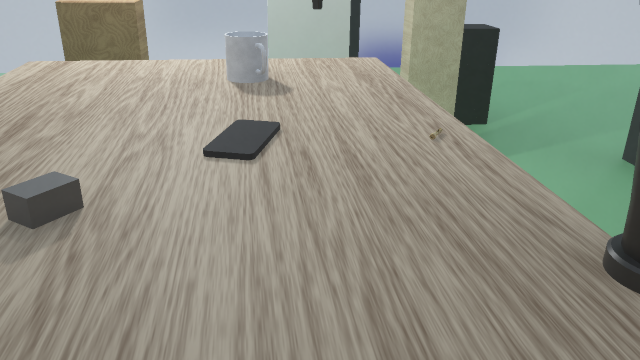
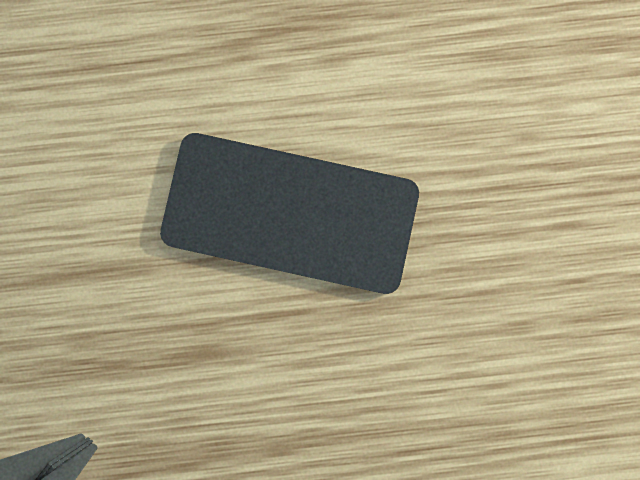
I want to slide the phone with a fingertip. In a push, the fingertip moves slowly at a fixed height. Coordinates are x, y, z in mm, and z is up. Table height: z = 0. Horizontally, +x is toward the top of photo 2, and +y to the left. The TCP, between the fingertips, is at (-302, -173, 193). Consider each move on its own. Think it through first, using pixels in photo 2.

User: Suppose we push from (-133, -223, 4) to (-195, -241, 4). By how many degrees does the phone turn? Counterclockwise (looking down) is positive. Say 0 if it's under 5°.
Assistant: Center of mass: (290, 213)
Path: (265, 110) to (293, 206)
Looking along the push, its line passes 3 mm left of the center of mass.
That leaves almost no lever to turn it.
Answer: 0

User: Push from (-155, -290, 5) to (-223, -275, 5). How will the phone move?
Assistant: Center of mass: (290, 213)
Path: (372, 143) to (348, 251)
Looking along the push, its line passes 41 mm left of the center of mass.
Pushing on the left turns it clockwise.
Answer: It slides, and turns clockwise by about 30° (seen from above).

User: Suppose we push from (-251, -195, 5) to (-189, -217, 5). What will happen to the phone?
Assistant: Center of mass: (290, 213)
Path: (220, 295) to (255, 197)
Looking along the push, its line passes 24 mm left of the center of mass.
Pushing on the left turns it clockwise.
Answer: It slides, and turns clockwise by about 25° (seen from above).

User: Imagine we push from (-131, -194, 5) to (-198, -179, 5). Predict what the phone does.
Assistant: Center of mass: (290, 213)
Path: (219, 105) to (195, 212)
Looking along the push, its line passes 58 mm right of the center of mass.
Pushing on the right turns it counterclockwise.
Answer: It slides, and turns counterclockwise by about 30° (seen from above).

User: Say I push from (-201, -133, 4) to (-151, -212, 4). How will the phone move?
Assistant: Center of mass: (290, 213)
Path: (121, 217) to (247, 138)
Looking along the push, its line passes 55 mm left of the center of mass.
Pushing on the left turns it clockwise.
Answer: It slides, and turns clockwise by about 30° (seen from above).
